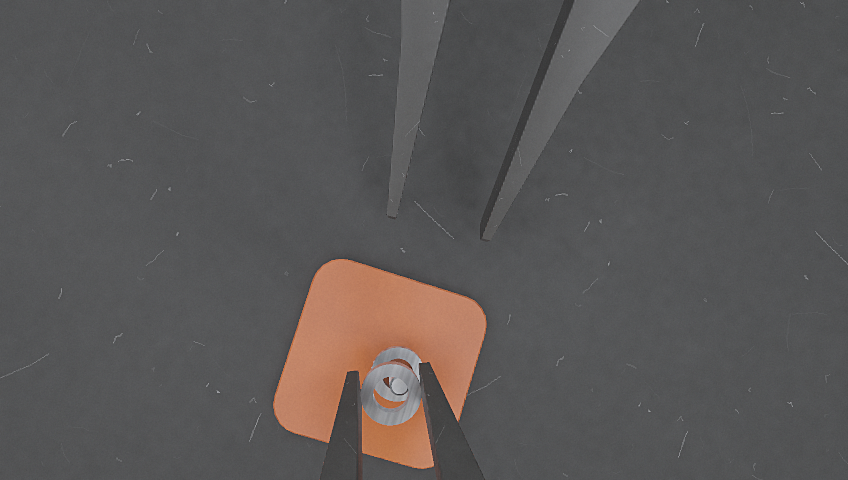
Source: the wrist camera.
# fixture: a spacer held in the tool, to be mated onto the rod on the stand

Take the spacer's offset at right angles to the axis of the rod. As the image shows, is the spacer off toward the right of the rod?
No
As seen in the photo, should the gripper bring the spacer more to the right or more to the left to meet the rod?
It should bring it more to the right.
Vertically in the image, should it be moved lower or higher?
Higher
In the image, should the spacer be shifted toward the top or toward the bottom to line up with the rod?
Toward the top
